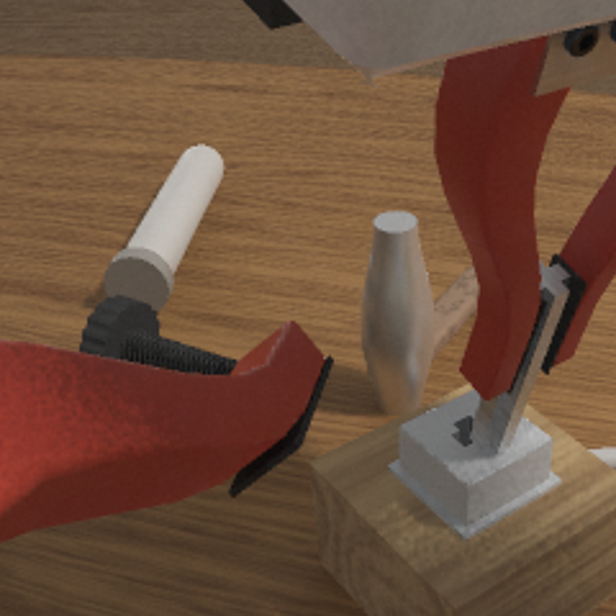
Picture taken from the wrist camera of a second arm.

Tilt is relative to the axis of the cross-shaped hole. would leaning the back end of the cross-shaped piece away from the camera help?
yes
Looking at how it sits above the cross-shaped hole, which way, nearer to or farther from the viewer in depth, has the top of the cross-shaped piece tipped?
Toward the viewer
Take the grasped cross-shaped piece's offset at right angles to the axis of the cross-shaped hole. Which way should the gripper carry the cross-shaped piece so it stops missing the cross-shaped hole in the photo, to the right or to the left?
It should carry it to the left.
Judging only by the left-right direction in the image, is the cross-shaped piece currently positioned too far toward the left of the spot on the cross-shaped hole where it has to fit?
No
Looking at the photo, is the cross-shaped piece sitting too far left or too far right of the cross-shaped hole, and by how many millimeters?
Too far right, 3.3 mm
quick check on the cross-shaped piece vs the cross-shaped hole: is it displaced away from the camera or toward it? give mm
toward the camera, 4.1 mm
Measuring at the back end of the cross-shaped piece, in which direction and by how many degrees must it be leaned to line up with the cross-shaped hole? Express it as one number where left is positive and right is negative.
+10.1°
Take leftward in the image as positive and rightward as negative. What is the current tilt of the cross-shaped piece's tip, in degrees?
10.1°
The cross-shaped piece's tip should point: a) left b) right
b
